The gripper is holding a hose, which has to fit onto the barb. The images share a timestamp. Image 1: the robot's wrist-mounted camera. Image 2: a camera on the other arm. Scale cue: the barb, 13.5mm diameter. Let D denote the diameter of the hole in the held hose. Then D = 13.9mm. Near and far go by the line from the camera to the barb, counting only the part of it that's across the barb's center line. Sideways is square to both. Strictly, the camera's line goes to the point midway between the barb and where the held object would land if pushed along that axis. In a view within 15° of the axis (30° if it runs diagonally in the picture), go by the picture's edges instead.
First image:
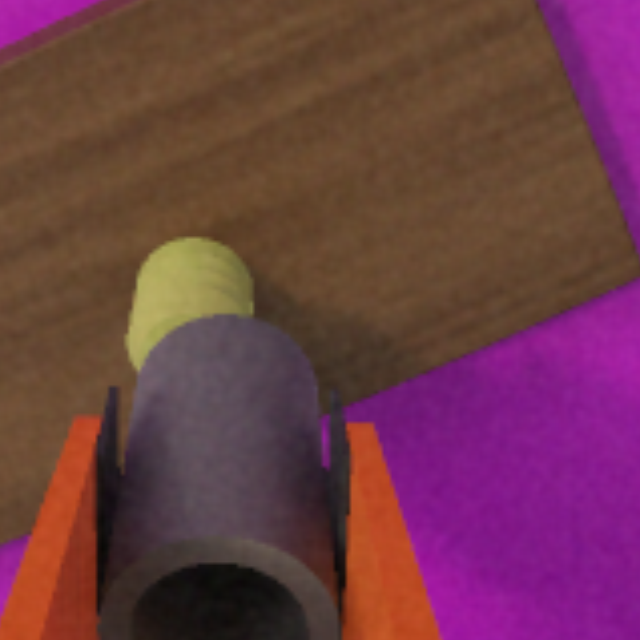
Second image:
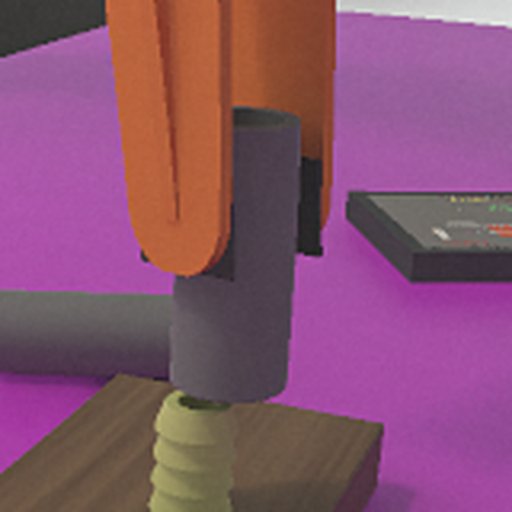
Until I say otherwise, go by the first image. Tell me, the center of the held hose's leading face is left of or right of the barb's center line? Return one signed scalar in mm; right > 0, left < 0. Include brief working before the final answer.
Leading end at (226, 395), barb at (189, 360)
Gap along the axis ≈ 3.3 mm
Pushed straight on, it lands at (226, 381)
Its miss has a component of 38.9 px right
Scale that way ≈ 9.59 px/mm
Offset = 38.9 / 9.59 = 4.1 mm
Final answer: 4.1

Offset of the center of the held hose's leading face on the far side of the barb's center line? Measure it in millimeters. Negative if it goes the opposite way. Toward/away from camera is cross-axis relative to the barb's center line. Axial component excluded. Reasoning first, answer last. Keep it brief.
The first image: leading end at (226, 395), barb at (189, 360)
The second image: leading end at (228, 381), barb at (198, 401)
Let g be the gap along the axis, d the offset away from the first image's camera, and s the offset to the right in the first image
s ≈ 4.1 mm
In the first image it looks 3.4 mm out along the axis: 0.43 g + 0.9 d - 0.03 s = 3.4
In the second image it looks 3.5 mm out along the axis: 0.93 g - 0.27 d + 0.26 s = 3.5
Solving: g = 3.3 mm, d = 2.3 mm
Final answer: 2.3
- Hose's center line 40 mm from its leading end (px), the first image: (219, 625)
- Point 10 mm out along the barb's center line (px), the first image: (185, 404)
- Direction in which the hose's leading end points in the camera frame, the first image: [0.01, -0.28, 0.96]
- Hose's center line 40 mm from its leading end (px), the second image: (239, 127)
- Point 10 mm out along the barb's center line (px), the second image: (202, 341)
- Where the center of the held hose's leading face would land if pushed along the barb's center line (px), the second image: (226, 400)
